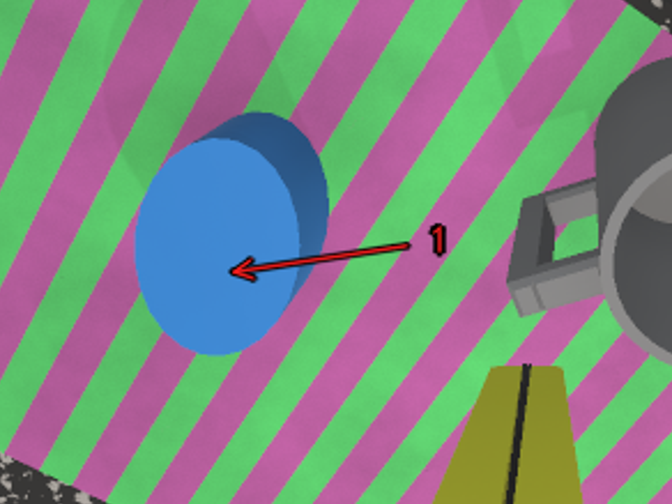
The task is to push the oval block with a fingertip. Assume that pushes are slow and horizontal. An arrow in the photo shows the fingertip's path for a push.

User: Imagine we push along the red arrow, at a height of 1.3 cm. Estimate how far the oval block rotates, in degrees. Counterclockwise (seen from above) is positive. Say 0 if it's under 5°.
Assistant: -39
